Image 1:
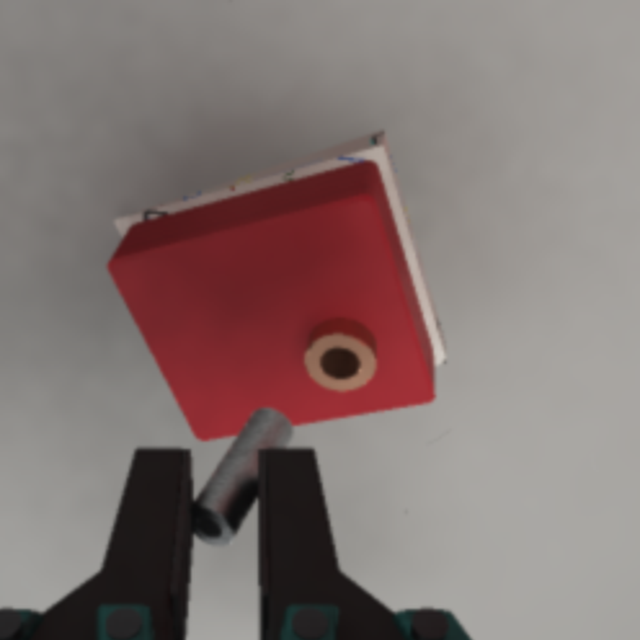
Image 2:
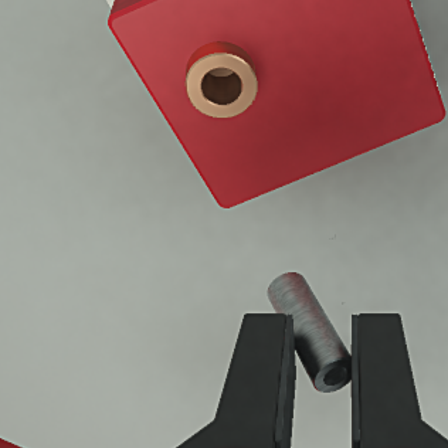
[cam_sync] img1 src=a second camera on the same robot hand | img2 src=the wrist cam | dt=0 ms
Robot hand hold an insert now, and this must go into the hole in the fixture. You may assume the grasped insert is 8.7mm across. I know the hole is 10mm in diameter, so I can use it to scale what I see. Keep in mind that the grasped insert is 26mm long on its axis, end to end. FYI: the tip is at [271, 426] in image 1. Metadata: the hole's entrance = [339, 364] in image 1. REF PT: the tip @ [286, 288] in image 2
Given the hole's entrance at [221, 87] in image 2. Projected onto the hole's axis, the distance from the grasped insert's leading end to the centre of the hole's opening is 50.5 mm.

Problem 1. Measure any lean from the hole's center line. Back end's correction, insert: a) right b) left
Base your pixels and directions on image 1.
a

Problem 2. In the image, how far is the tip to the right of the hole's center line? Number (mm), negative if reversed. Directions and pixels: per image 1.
-12

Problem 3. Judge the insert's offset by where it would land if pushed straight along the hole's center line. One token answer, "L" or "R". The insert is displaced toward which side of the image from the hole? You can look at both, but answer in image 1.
L

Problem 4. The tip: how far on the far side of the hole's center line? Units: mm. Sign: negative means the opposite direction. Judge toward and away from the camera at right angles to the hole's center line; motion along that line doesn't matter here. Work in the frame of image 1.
-22
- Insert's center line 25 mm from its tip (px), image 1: [211, 523]
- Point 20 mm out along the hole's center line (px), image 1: [333, 417]
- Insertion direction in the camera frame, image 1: [0.16, -0.57, 0.80]
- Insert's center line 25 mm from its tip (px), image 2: [333, 372]
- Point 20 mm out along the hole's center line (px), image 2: [223, 125]
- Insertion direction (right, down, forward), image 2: [-0.16, -0.57, 0.80]
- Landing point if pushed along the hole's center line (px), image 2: [269, 163]
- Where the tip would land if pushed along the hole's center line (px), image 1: [302, 281]

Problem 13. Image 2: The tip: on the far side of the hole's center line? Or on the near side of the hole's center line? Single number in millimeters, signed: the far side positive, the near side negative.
23

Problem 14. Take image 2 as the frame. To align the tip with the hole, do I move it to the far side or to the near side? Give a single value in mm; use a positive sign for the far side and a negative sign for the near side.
-23
